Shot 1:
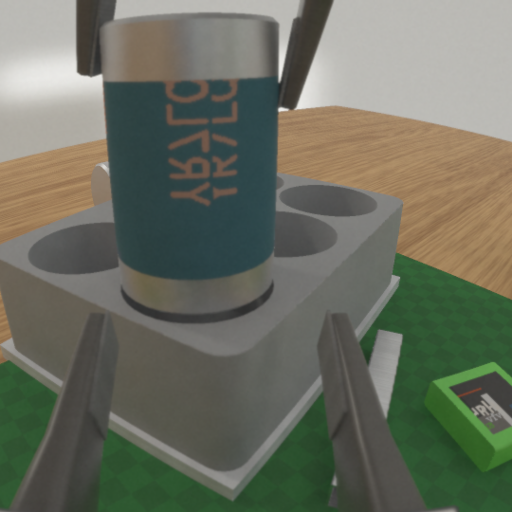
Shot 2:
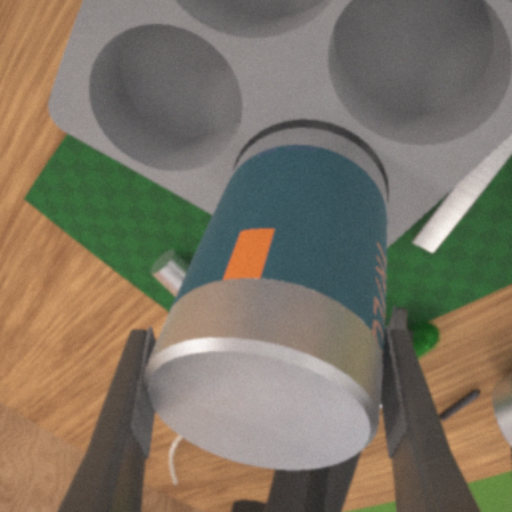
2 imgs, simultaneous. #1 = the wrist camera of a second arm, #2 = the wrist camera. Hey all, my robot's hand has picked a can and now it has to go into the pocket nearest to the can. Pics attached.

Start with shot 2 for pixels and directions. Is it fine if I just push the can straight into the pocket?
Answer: No. Shift the can 0.0007 m to the near side. Then slide it straight in.
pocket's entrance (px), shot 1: (197, 282)
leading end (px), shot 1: (196, 277)
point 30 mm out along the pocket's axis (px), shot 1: (195, 213)
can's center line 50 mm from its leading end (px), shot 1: (192, 158)
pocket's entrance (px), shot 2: (309, 190)
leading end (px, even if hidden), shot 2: (308, 195)
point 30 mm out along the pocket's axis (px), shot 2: (299, 237)
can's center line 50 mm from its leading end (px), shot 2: (288, 282)
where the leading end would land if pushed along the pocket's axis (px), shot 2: (309, 192)
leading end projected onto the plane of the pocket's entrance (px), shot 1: (197, 282)
